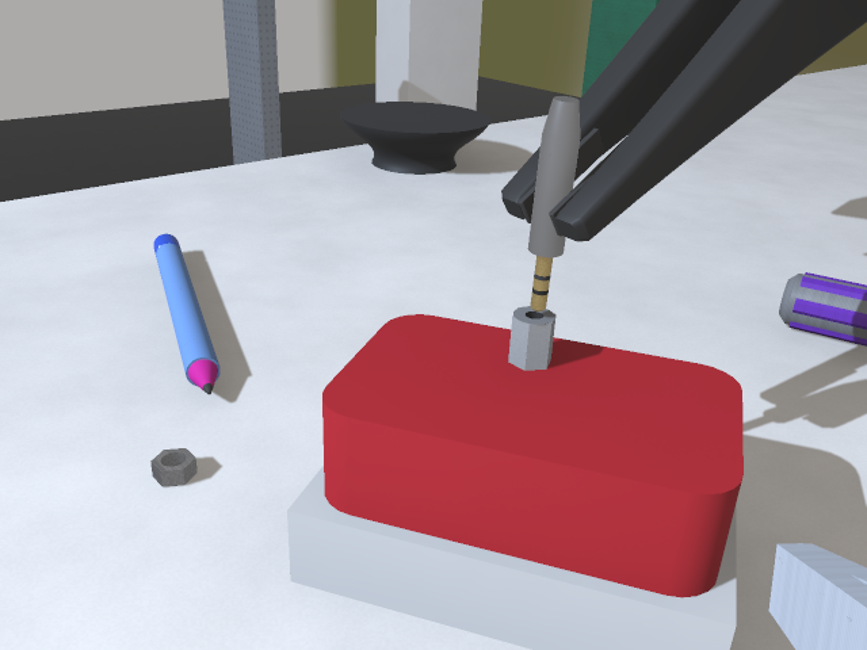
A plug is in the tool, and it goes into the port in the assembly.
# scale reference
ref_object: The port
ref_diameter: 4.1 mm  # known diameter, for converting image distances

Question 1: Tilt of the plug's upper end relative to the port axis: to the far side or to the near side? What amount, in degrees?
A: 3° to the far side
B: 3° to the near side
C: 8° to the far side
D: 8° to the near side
B
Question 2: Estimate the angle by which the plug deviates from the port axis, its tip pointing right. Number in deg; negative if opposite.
-1
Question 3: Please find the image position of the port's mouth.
(534, 315)
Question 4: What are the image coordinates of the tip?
(537, 309)
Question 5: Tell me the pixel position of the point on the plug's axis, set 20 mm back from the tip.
(549, 223)
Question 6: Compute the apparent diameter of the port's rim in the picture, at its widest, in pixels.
19
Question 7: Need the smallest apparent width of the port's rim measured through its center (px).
8
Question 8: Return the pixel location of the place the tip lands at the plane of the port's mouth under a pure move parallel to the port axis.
(537, 317)
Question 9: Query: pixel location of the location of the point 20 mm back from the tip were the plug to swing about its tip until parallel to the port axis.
(546, 222)
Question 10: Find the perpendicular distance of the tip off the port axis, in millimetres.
1.1
